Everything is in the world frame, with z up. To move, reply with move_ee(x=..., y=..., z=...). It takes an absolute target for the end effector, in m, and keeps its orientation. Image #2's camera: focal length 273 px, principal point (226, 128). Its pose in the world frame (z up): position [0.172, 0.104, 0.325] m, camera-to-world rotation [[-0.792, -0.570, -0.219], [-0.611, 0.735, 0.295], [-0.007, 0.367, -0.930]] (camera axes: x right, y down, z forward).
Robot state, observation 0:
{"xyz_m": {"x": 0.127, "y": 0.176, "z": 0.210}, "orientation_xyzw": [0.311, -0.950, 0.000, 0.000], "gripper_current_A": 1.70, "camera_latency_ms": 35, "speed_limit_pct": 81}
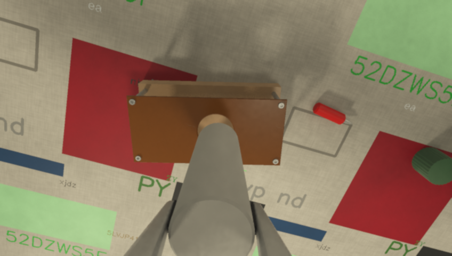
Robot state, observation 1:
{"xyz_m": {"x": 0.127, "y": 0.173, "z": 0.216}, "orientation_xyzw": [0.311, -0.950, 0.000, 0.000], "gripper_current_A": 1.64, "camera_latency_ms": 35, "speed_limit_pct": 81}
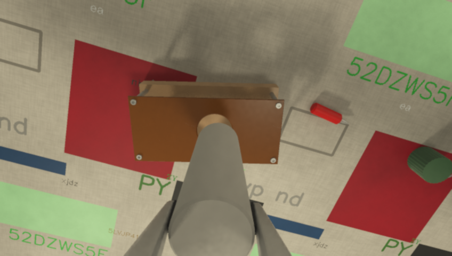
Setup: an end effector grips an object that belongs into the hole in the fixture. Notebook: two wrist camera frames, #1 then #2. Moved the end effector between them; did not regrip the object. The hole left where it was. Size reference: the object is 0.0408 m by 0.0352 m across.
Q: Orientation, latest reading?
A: [0.311, -0.950, 0.000, 0.000]
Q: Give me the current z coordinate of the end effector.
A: 0.216 m
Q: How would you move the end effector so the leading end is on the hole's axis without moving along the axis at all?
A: move_ee(x=0.126, y=0.183, z=0.216)
